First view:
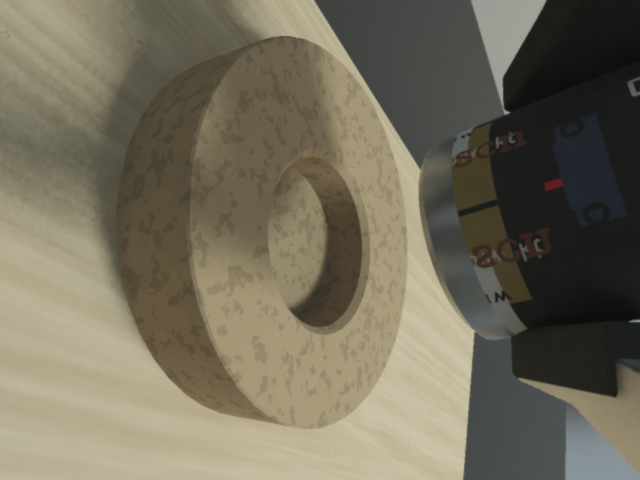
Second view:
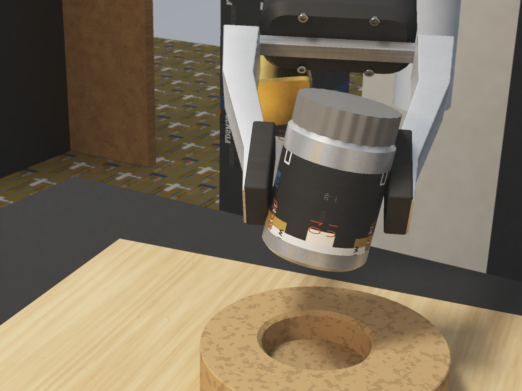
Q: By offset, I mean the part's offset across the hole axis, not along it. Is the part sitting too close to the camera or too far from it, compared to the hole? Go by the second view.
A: Too far
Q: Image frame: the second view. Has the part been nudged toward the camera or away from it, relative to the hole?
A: Away from it
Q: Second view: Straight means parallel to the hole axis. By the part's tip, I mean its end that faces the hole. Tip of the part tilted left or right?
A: Left
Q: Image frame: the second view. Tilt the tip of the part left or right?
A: Right
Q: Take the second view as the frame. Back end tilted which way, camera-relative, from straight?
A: Away from the camera.
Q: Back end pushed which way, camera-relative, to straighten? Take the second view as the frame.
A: Toward the camera.
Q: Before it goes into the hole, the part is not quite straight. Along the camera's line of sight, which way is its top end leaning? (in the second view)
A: Away from the camera
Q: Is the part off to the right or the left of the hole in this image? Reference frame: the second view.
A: The left
